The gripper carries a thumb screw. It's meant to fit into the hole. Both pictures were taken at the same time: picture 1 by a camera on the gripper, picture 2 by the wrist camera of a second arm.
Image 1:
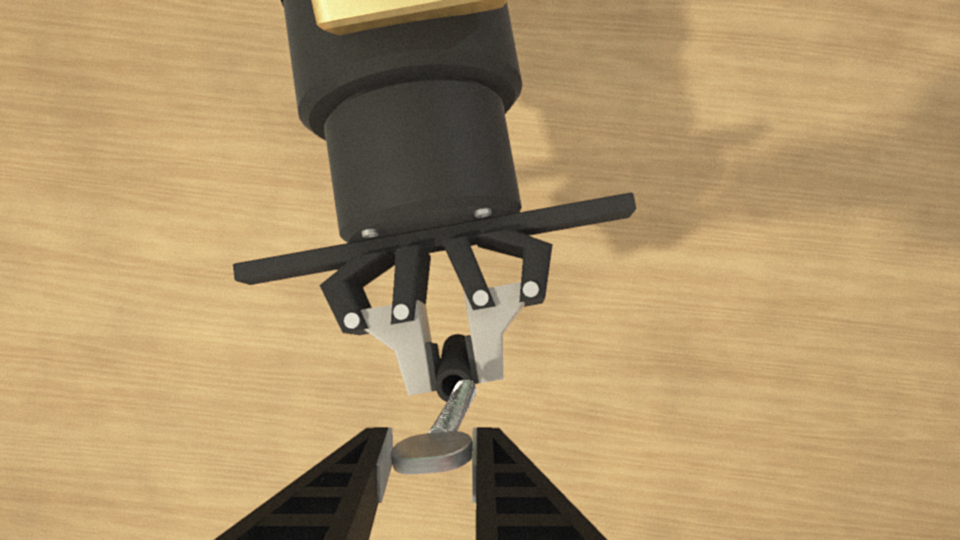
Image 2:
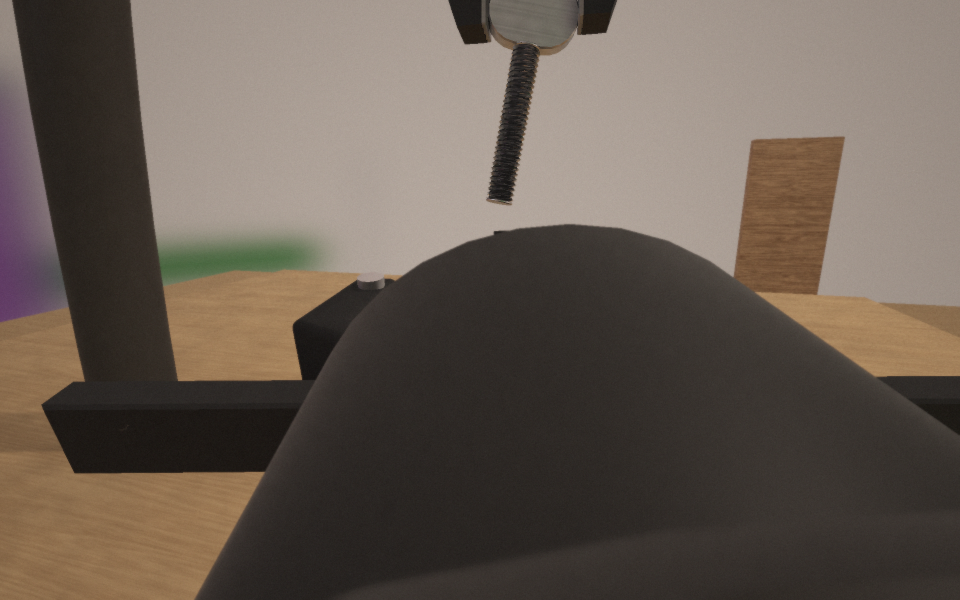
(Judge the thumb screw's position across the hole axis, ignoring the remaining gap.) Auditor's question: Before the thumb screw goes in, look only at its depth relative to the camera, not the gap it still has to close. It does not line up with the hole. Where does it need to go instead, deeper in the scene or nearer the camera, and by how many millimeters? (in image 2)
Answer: Deeper in the scene, 1.1 mm

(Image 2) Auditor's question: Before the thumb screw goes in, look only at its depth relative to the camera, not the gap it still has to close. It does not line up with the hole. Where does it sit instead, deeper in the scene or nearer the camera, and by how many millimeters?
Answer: Nearer the camera, 1.1 mm

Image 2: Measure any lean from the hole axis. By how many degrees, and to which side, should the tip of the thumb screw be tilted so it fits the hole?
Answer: 10.5° to the right

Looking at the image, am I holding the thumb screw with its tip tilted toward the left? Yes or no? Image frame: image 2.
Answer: Yes
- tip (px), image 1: (466, 389)
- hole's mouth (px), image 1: (453, 386)
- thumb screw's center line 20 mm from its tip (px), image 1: (450, 418)
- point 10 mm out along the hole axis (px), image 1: (452, 399)
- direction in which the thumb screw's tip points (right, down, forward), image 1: [0.18, -0.19, 0.97]
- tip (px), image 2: (498, 203)
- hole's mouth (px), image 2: (517, 231)
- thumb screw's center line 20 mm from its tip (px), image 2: (516, 107)
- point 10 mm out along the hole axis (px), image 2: (517, 184)
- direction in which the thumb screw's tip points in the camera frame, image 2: [-0.18, 0.98, 0.12]
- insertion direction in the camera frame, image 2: [0.00, 0.99, 0.10]
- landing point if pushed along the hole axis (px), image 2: (498, 231)
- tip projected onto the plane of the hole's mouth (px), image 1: (467, 381)

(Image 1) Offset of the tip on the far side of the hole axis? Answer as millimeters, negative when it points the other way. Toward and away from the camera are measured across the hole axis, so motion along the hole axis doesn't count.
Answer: -1.8

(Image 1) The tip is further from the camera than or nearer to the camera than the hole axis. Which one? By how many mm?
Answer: 1.8 mm nearer
